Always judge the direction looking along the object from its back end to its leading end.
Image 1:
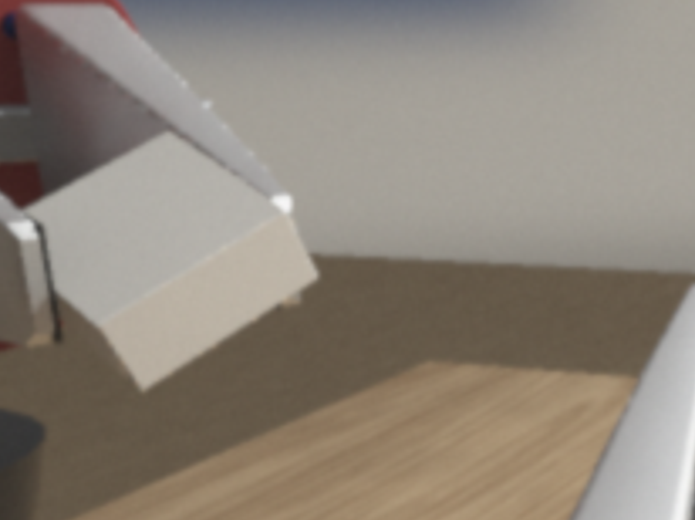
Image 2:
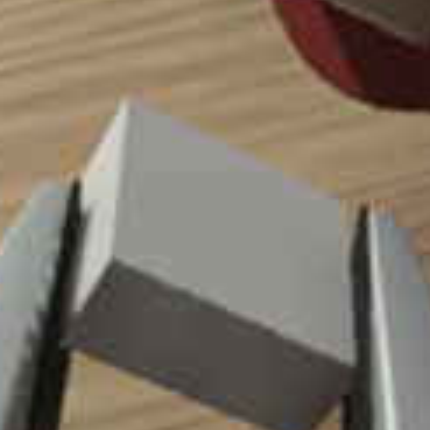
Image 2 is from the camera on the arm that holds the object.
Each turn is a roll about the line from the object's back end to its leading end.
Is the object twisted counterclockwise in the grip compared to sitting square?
no

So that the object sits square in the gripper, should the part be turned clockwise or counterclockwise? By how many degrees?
25° counterclockwise
